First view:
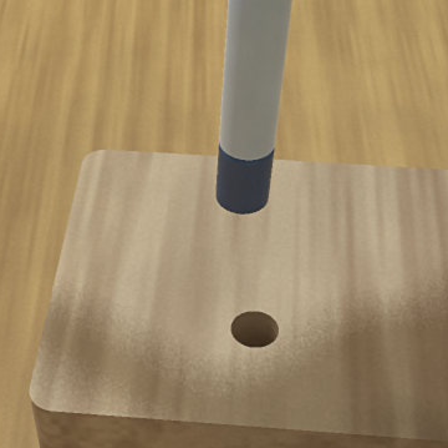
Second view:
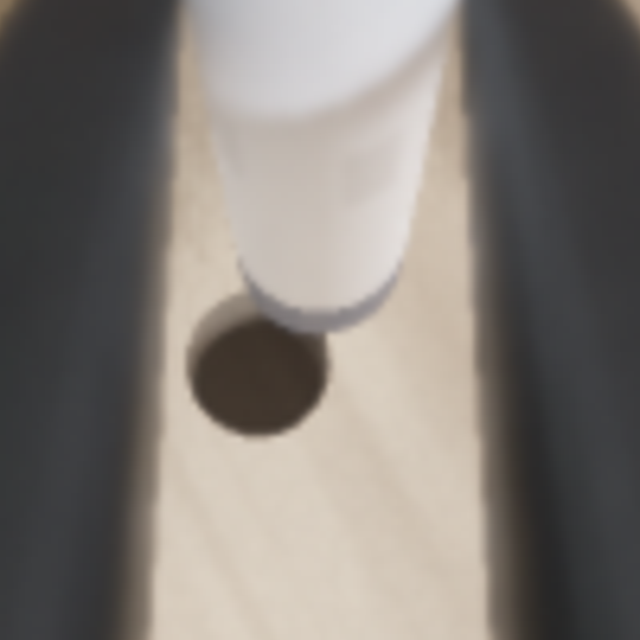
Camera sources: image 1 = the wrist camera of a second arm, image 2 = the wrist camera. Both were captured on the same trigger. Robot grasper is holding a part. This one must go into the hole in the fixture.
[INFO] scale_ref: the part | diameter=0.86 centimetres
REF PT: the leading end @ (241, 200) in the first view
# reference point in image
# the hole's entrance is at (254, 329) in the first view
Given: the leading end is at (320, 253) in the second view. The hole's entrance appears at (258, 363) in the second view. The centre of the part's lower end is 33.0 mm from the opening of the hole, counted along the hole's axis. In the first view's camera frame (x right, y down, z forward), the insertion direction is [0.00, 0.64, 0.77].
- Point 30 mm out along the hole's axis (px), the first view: (265, 211)
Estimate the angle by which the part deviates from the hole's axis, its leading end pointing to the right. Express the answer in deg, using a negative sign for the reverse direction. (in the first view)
-1
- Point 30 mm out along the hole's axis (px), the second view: (259, 312)
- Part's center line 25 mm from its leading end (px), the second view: (320, 183)
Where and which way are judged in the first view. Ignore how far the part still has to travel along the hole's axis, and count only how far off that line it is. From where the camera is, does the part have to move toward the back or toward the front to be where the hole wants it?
back
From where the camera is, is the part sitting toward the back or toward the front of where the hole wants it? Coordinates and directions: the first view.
front
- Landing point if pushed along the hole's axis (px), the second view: (308, 318)
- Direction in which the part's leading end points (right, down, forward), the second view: [0.00, 0.28, 0.96]
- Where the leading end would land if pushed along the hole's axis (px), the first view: (232, 331)
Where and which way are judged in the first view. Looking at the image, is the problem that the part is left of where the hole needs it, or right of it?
It's left of it.
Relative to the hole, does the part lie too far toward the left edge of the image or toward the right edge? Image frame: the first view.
It lies too far toward the left edge.
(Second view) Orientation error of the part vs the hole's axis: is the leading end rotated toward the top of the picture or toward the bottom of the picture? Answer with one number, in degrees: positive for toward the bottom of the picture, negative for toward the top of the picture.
0
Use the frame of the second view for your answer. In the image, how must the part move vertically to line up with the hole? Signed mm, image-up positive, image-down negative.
-2.8 mm
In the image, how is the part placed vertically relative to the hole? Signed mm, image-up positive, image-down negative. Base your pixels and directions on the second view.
+2.8 mm
